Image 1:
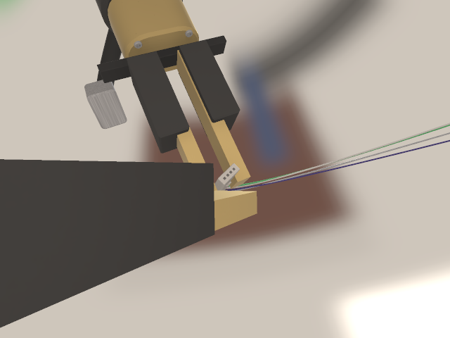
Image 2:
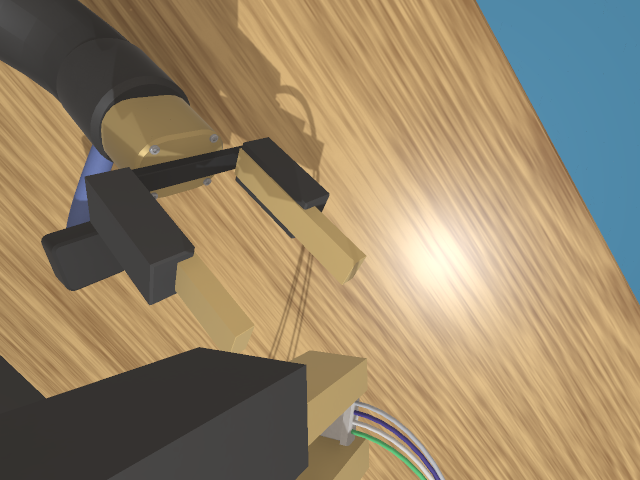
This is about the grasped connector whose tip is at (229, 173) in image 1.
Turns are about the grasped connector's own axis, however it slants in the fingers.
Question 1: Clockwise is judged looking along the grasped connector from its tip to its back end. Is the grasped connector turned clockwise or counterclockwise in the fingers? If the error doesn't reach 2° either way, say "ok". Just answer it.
Counterclockwise
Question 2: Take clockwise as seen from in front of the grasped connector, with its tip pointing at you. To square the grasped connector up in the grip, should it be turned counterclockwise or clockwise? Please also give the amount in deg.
22.0° clockwise
